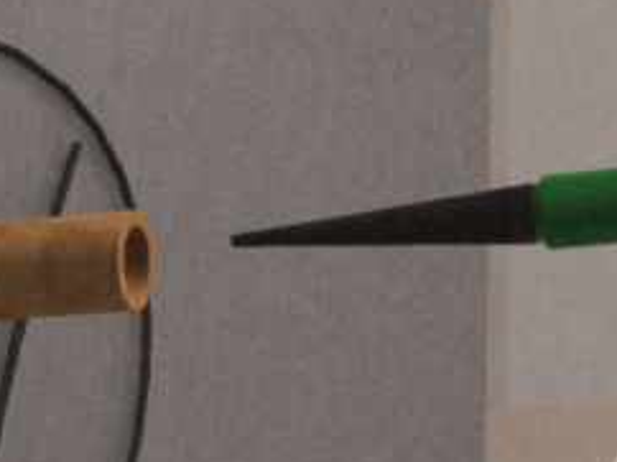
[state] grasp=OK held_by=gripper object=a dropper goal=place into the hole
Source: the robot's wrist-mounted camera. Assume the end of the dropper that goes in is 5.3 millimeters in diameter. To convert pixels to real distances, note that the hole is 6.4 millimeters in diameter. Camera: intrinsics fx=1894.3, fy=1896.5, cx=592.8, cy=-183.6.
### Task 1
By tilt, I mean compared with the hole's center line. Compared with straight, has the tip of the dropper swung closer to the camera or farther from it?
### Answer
closer

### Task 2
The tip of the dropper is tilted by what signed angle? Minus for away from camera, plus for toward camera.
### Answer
+3.8°

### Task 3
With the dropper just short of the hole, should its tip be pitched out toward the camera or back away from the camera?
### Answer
Back away from the camera

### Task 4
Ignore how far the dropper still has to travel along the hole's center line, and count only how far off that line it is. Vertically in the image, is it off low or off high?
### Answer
High

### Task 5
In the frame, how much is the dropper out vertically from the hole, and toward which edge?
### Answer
1.1 mm, toward the top edge

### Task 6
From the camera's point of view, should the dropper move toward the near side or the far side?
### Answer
Toward the far side.

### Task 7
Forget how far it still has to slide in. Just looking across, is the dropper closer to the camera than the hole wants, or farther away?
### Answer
closer
